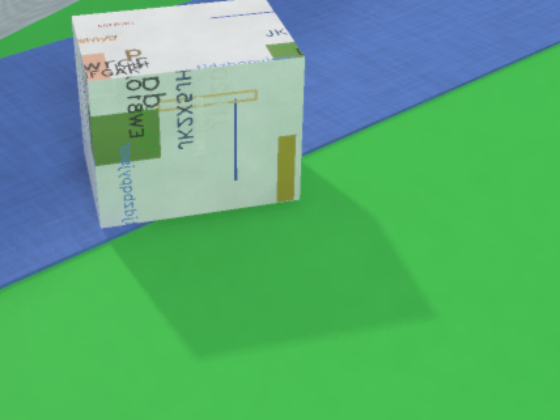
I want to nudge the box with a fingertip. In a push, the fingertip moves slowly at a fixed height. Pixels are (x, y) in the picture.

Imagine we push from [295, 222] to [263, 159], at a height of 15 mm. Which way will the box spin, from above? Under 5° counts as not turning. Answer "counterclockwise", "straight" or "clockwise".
counterclockwise
